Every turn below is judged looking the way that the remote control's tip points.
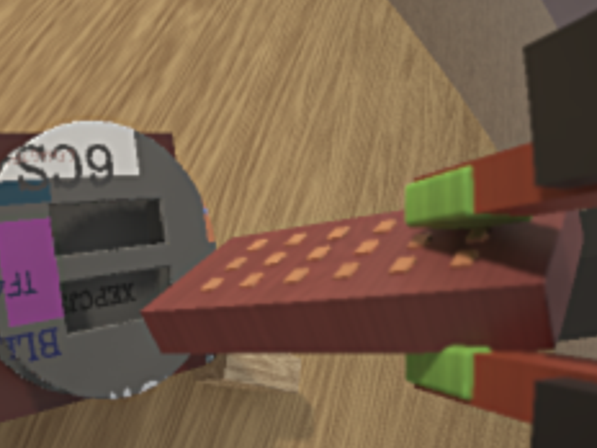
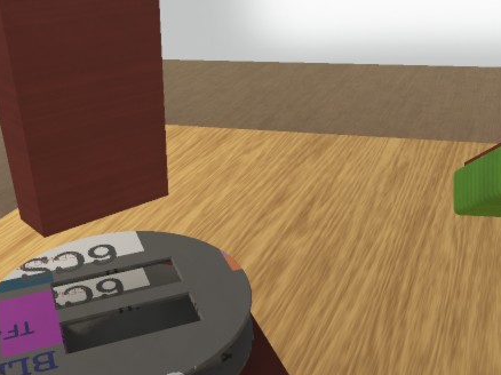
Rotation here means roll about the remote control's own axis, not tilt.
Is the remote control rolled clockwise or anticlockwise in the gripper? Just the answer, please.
Anticlockwise
